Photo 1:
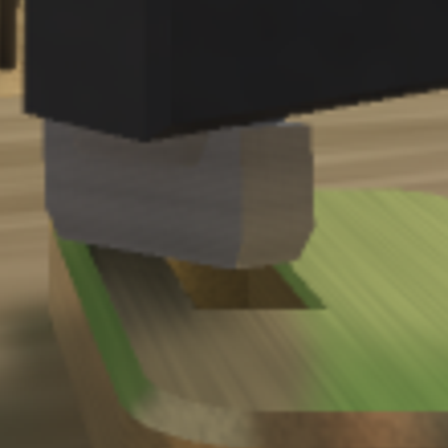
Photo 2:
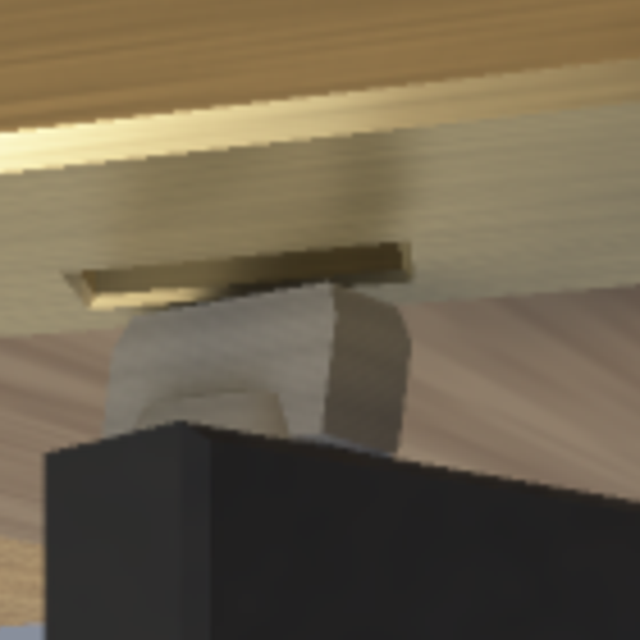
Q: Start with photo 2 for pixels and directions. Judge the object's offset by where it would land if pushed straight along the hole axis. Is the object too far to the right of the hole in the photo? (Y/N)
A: Y
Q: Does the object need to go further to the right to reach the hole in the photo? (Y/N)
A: N
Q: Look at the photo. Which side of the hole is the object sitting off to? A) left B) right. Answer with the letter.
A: B
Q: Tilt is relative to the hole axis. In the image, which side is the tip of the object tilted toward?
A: Right
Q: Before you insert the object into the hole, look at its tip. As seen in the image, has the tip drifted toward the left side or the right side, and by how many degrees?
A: The right side, 7 degrees
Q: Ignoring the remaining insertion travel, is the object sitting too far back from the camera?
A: Yes.
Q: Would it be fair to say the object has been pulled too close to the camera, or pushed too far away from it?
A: pushed
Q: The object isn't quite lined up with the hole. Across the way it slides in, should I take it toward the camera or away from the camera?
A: toward
